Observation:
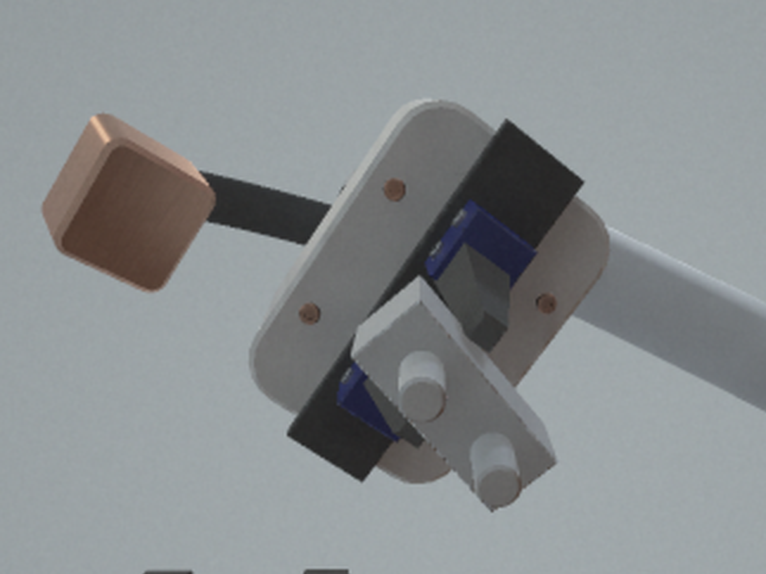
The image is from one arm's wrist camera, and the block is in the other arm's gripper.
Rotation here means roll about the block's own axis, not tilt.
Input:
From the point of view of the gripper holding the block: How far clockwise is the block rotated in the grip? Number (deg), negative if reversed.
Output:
-14
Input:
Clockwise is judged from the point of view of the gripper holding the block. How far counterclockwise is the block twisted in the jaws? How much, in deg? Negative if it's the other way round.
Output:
+14
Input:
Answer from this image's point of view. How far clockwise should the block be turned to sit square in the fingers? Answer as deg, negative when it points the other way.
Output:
-14
